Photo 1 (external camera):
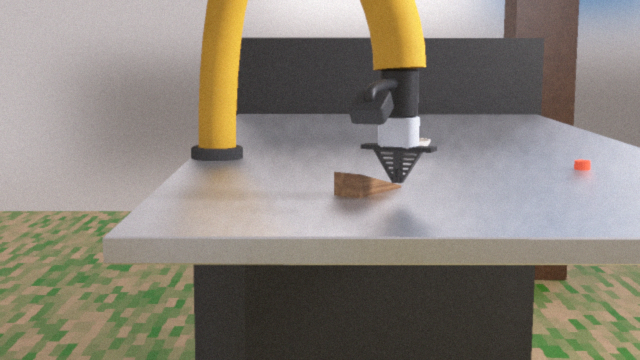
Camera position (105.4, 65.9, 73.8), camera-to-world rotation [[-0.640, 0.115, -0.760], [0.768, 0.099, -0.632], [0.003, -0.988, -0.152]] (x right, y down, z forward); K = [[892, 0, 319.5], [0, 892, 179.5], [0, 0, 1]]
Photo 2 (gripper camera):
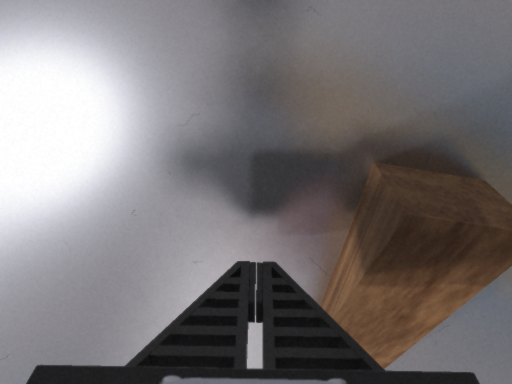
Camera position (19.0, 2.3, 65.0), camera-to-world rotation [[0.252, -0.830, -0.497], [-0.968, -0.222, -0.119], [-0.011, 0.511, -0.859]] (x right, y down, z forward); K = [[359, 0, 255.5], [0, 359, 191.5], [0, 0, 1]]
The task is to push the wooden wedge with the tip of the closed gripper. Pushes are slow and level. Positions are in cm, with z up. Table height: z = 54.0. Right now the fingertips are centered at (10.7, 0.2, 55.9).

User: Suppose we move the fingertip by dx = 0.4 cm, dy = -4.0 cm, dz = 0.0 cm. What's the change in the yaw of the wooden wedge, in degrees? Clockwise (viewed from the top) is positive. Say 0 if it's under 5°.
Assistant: 0

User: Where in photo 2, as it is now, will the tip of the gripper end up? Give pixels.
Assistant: (370, 286)

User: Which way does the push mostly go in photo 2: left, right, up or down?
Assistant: right
